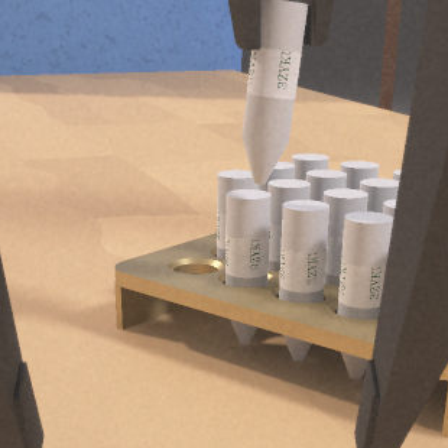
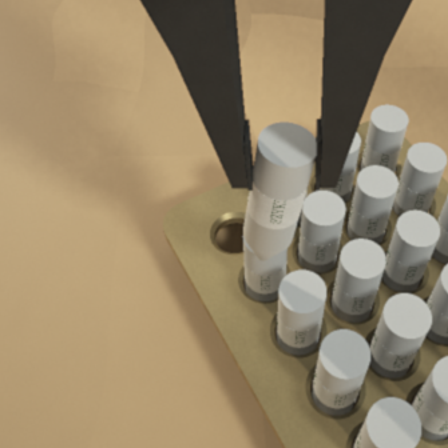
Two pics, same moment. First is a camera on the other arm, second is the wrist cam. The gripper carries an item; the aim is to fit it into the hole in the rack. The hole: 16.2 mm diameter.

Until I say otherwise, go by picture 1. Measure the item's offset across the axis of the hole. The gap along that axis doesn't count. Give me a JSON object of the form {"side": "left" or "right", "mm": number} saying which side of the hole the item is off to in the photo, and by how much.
{"side": "right", "mm": 21}
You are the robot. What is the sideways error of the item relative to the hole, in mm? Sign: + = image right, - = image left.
+21 mm
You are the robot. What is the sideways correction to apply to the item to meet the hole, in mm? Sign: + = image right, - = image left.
-21 mm
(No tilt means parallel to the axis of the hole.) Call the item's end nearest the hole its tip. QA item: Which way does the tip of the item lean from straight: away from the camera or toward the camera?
The tip leans 2.8° toward the camera.
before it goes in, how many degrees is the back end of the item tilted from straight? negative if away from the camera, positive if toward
-2.8°
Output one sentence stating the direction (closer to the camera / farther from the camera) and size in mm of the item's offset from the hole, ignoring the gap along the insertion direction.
The item is 25 mm closer to the camera.
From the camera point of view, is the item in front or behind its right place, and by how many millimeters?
In front, 25 mm
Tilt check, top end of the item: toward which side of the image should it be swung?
Left
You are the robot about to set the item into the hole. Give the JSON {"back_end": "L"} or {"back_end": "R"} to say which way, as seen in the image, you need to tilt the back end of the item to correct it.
{"back_end": "L"}
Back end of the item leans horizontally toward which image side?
Right
